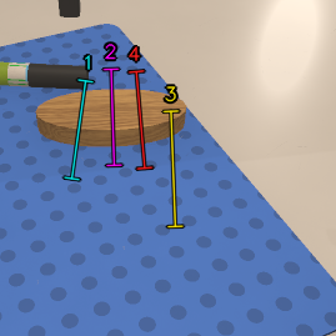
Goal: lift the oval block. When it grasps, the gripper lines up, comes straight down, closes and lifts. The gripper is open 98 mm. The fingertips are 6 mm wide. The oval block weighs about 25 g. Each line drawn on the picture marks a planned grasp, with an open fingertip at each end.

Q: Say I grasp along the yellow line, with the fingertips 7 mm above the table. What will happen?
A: A finger hits the oval block on the way in.
